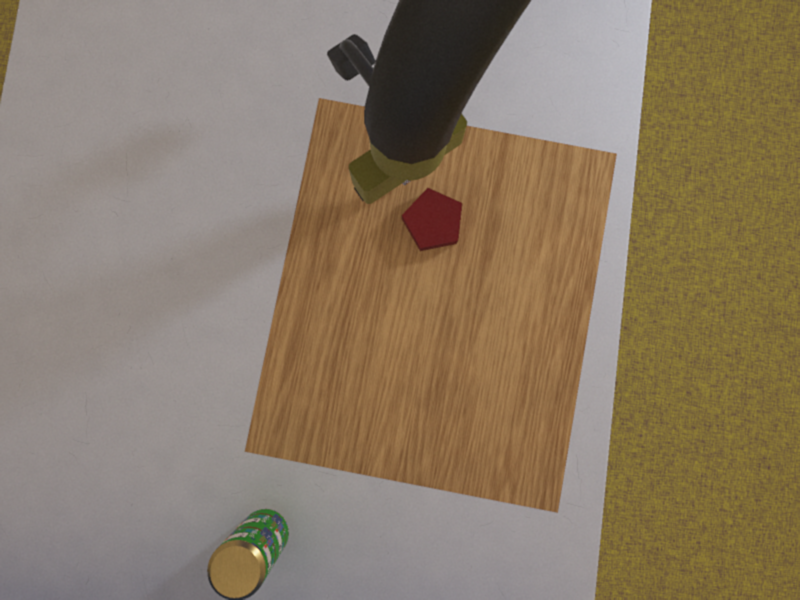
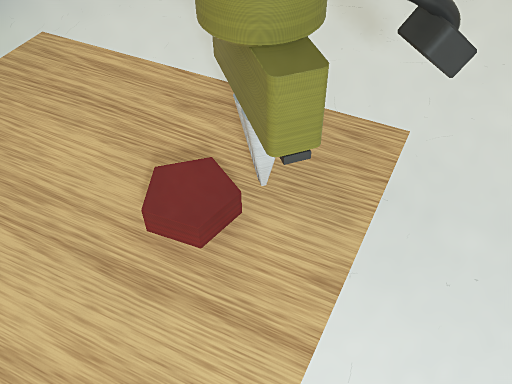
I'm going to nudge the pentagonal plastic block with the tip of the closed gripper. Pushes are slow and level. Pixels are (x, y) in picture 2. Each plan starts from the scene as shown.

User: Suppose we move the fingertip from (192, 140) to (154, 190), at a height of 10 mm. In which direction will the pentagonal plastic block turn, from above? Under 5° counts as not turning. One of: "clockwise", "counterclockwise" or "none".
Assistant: counterclockwise

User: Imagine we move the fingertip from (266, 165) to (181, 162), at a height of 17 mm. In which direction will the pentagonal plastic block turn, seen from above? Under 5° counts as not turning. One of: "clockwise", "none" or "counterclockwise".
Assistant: counterclockwise

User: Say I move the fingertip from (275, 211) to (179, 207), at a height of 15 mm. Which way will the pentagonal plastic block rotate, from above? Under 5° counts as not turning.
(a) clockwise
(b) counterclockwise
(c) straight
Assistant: a

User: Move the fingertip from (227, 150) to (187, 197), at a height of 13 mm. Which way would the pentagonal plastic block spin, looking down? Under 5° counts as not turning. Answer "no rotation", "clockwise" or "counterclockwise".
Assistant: counterclockwise

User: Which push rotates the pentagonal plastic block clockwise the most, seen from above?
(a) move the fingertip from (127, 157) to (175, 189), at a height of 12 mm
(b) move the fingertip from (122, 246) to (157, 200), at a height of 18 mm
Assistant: (b)
